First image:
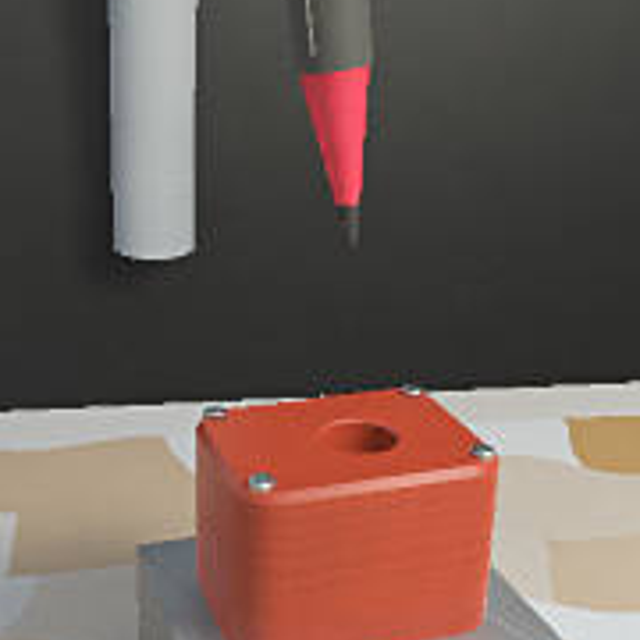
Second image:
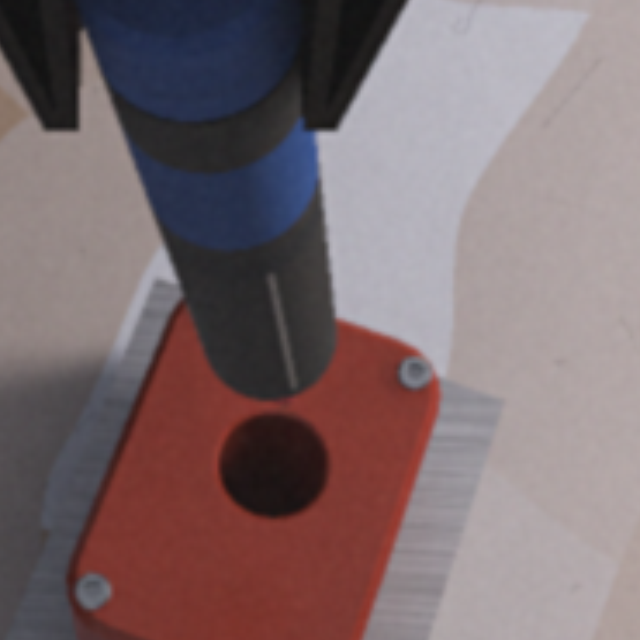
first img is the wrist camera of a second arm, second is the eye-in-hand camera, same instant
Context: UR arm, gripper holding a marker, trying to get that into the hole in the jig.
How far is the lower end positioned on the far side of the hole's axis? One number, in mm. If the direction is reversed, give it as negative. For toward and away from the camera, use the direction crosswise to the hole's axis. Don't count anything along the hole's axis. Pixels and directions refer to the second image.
-4.9
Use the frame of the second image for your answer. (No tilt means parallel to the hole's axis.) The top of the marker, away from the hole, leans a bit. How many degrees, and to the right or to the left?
5° to the left
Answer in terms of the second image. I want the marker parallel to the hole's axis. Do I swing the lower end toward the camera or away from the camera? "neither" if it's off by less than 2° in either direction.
Toward
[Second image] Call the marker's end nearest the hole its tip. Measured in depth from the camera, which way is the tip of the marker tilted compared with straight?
Away from the camera
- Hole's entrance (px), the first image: [359, 435]
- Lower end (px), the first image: [352, 244]
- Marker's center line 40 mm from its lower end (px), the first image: [331, 49]
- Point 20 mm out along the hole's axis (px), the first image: [363, 352]
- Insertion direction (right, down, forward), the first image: [-0.01, 0.95, 0.31]
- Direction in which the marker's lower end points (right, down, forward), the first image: [0.13, 0.95, 0.30]
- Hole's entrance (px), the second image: [272, 464]
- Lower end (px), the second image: [285, 401]
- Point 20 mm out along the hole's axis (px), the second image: [277, 424]
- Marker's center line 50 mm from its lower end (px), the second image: [262, 304]
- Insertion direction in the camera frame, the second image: [0.00, 0.45, 0.89]
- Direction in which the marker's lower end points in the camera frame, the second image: [0.09, 0.35, 0.93]
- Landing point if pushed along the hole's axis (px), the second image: [273, 495]
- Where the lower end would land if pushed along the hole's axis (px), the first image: [343, 441]
